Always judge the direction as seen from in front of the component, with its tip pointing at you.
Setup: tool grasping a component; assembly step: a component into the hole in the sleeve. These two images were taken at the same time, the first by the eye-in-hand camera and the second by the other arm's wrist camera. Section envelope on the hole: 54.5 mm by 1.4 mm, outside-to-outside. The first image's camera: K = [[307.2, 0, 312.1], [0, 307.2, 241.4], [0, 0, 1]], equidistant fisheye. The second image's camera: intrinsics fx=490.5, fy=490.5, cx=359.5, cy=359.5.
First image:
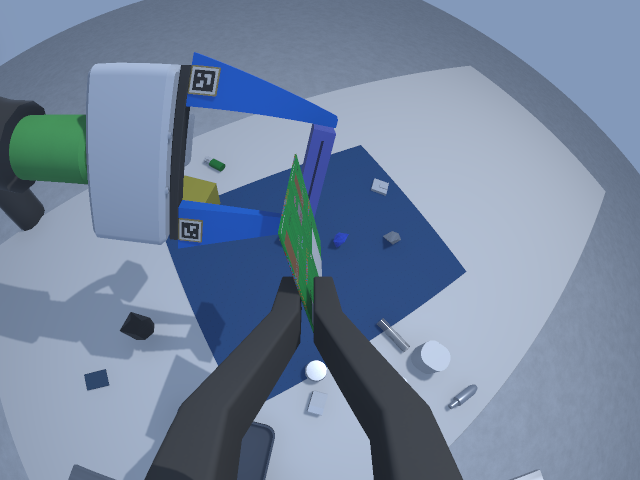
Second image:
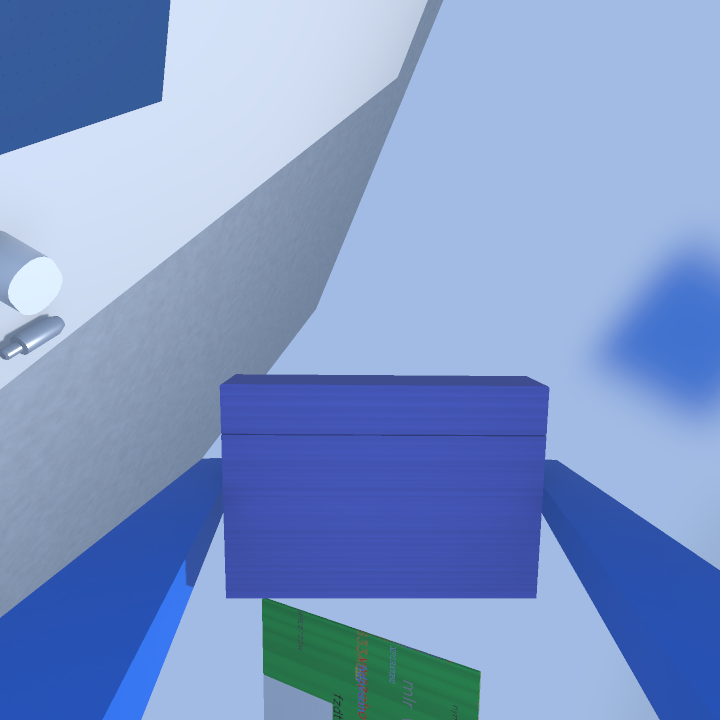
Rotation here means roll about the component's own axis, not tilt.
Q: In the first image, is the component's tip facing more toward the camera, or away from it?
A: Away

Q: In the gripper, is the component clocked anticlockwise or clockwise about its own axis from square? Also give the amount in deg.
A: 14° clockwise
